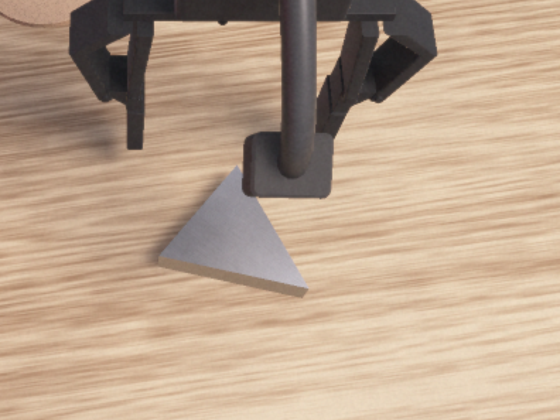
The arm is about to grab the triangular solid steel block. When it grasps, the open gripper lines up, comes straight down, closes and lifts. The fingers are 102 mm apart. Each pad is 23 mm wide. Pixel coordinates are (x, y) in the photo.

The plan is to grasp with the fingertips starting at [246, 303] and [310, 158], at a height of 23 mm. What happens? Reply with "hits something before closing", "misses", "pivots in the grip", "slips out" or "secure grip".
misses
